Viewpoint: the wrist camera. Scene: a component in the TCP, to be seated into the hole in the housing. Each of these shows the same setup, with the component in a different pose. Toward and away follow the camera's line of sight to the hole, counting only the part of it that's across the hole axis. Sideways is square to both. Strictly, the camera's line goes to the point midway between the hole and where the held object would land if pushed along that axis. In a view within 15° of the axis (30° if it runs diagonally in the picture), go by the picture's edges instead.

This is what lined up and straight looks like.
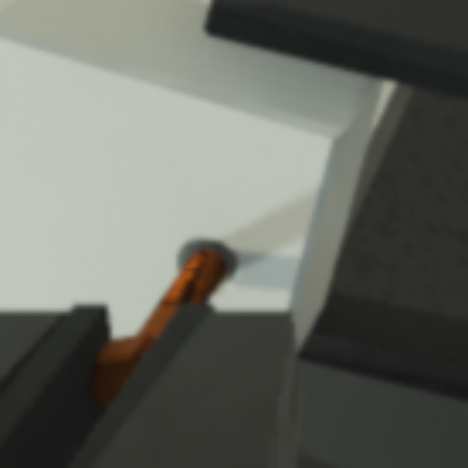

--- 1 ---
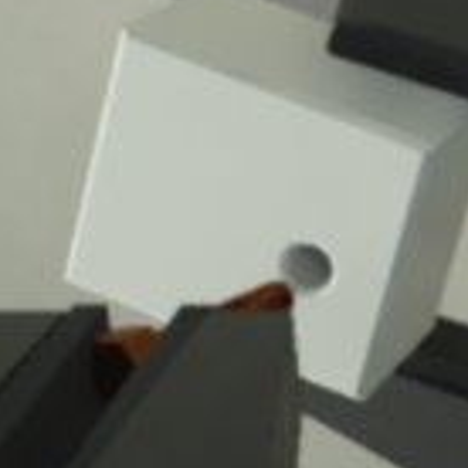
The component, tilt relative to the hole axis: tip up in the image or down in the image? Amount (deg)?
Down, 11 degrees
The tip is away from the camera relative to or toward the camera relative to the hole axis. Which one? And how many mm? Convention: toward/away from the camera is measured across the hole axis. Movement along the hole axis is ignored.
Toward, 1.7 mm
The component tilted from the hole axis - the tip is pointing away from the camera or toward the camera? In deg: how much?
Toward, 5 degrees

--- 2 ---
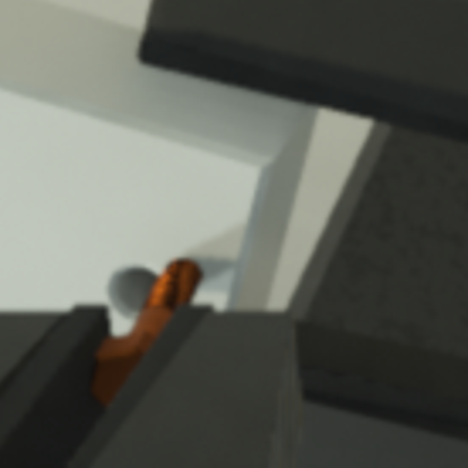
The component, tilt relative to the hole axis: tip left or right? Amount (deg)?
Left, 3 degrees
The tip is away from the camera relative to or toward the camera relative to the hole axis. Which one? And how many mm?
Toward, 3.5 mm
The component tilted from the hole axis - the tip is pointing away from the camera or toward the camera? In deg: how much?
Away, 6 degrees

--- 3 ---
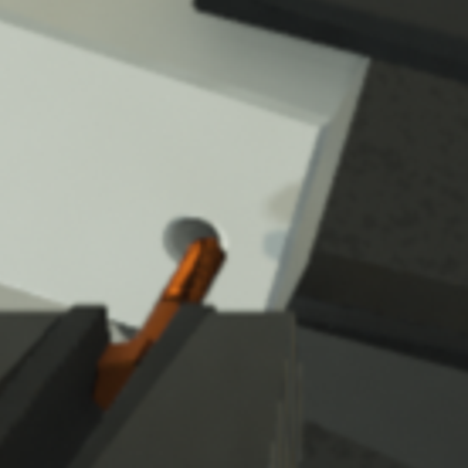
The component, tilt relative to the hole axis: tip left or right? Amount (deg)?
0 degrees
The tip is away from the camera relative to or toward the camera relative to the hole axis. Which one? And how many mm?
Toward, 1.4 mm
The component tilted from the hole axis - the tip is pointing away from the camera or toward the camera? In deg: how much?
0 degrees

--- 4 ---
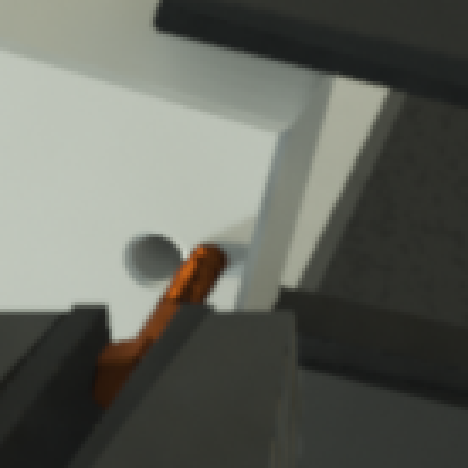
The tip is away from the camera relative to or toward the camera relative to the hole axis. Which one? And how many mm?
Toward, 2.8 mm
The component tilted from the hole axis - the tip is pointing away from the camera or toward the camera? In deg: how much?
Toward, 3 degrees
